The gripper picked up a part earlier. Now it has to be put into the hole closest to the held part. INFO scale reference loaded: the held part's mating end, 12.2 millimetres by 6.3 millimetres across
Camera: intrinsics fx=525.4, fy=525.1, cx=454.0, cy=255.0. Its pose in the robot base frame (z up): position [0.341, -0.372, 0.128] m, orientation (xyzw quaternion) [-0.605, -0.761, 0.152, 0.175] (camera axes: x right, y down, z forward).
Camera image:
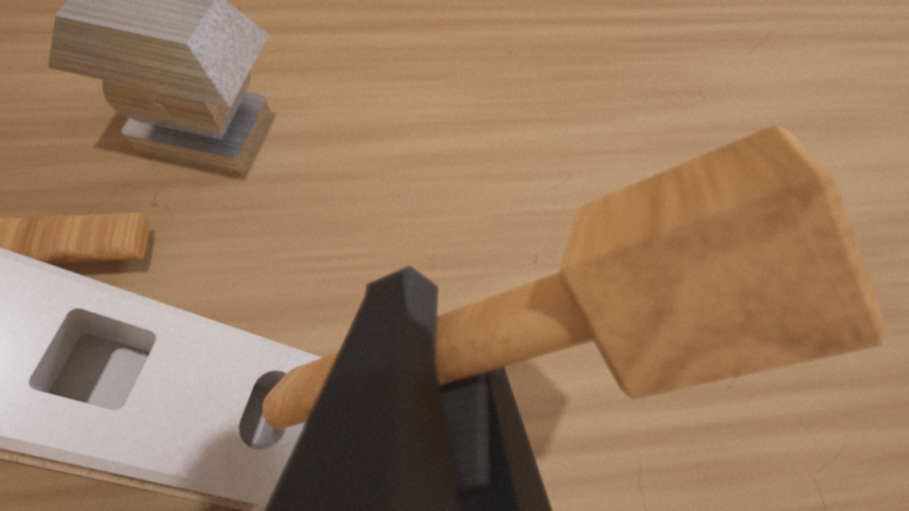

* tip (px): [289, 397]
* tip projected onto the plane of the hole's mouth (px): [277, 401]
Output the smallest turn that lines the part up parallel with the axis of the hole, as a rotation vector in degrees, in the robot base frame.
[22, 13, -6]
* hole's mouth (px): [269, 408]
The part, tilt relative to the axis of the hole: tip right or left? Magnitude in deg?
25 degrees left
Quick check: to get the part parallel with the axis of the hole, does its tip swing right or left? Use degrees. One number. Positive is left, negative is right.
-25
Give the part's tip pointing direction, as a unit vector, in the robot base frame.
[0.25, -0.72, -0.64]
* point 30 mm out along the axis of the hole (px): [317, 393]
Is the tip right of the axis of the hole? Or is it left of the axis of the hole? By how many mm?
1 mm right
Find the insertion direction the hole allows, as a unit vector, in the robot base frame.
[0.00, -0.44, -0.90]
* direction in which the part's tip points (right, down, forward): [-0.81, 0.34, 0.48]
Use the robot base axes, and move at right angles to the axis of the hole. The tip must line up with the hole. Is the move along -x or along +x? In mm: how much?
2 mm +x
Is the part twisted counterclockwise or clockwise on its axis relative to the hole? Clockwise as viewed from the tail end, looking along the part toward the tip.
clockwise
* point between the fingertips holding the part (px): [437, 308]
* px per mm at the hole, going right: 5.8
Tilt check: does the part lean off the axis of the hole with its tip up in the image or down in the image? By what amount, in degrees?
9 degrees down
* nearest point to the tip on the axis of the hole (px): [280, 405]
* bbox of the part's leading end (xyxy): [262, 367, 313, 429]
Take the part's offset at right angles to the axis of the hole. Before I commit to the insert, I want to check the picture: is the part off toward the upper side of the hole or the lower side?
It's off toward the upper side in the picture.
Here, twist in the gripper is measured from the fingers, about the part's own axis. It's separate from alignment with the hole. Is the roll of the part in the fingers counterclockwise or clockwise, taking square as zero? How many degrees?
30 degrees clockwise
